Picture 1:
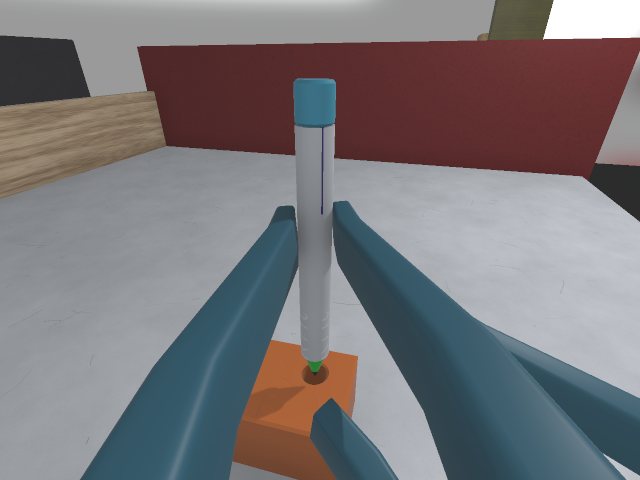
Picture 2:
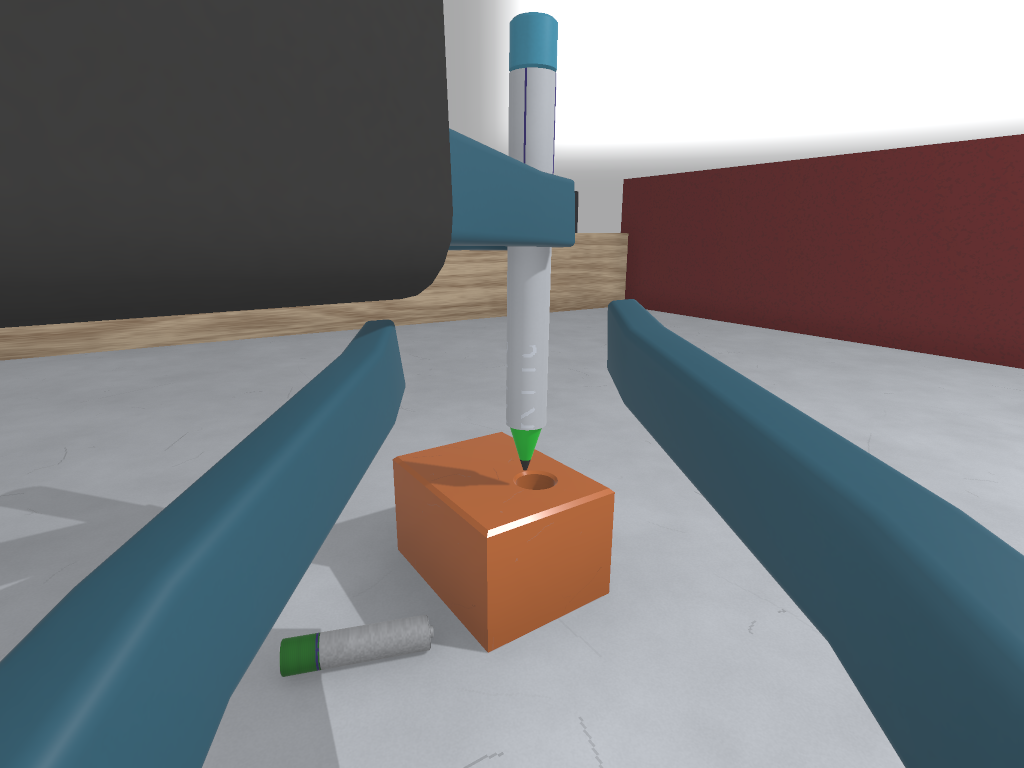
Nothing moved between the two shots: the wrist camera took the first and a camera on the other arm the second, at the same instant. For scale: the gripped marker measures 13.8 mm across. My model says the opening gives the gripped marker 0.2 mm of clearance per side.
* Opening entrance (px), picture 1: x=314, y=372
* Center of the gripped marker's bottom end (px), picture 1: x=315, y=374
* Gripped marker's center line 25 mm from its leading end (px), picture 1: x=314, y=339
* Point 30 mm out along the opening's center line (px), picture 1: x=313, y=331
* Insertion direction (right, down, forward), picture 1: [0.00, 0.87, 0.49]
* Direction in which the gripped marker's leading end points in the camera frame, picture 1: [-0.01, 0.87, 0.49]
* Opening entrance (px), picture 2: x=535, y=479
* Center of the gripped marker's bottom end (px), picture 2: x=525, y=469
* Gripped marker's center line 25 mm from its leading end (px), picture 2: x=526, y=401
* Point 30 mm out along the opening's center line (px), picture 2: x=536, y=400
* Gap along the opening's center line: 6.4 mm
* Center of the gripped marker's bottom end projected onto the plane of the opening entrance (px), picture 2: x=524, y=486
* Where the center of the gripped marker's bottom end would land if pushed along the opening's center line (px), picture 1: x=315, y=382
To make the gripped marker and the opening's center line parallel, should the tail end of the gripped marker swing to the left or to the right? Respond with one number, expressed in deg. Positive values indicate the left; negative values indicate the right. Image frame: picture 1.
1
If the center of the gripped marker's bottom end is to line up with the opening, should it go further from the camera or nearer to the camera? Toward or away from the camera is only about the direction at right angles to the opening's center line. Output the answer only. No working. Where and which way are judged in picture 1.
Further
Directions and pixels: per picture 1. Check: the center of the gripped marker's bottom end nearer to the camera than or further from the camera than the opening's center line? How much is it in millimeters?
6.6 mm nearer
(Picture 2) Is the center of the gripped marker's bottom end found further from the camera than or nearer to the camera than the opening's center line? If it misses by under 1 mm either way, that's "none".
Nearer
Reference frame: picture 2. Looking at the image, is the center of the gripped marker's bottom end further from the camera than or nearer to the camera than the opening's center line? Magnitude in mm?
5.5 mm nearer
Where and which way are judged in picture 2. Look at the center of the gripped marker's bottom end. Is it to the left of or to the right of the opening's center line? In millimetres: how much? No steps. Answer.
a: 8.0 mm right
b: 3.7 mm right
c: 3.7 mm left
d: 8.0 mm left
c
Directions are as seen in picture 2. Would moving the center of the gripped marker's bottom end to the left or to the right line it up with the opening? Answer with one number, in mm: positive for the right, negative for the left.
3.7
